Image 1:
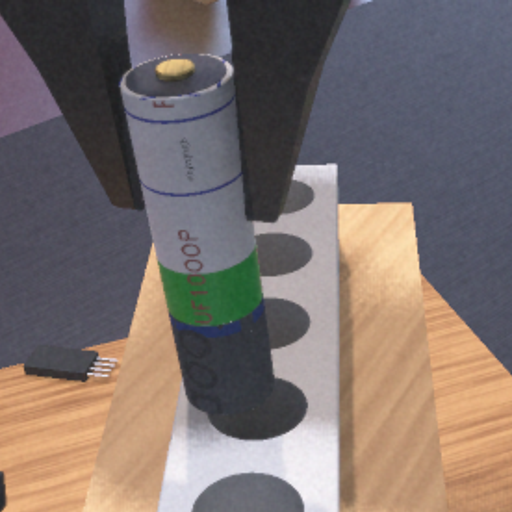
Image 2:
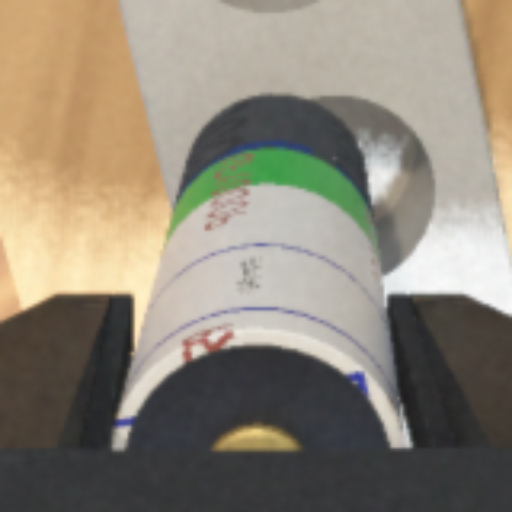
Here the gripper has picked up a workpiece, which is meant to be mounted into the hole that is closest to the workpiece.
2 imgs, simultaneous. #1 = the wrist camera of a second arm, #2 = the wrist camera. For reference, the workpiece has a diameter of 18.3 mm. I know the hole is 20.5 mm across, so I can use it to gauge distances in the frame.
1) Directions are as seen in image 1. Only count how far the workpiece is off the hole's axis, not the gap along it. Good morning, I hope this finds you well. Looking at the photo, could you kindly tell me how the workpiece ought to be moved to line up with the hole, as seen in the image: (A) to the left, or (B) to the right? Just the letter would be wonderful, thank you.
B
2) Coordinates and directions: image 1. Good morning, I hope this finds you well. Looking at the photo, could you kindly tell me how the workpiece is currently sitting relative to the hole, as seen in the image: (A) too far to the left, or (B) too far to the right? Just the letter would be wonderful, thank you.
A
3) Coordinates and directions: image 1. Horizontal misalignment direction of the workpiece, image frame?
left
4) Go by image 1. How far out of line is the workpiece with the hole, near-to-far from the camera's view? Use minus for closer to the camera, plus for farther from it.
+4.0 mm
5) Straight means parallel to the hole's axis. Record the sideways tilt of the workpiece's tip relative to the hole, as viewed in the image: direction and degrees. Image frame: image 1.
Right, 3°
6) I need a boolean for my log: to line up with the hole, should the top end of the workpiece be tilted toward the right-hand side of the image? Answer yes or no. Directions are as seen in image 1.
yes
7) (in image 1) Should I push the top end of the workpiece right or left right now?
Right
